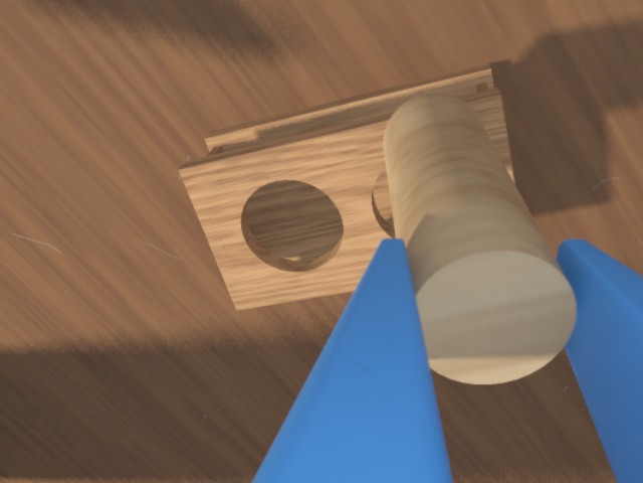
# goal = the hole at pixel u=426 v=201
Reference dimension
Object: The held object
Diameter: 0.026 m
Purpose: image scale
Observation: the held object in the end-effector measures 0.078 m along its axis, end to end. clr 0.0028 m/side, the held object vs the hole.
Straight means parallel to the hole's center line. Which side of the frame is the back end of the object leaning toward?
Right
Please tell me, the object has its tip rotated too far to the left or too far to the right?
Too far to the left.
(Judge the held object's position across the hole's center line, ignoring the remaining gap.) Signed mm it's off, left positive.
-2.3 mm
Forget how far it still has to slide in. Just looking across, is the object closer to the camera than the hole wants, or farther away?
closer
